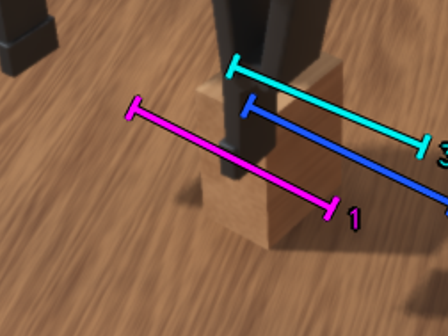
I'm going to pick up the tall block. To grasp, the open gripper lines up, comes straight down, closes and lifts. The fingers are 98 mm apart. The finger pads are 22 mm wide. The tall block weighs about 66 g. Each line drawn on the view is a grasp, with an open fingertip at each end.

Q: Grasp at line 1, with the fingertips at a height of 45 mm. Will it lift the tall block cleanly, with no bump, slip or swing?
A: Yes.
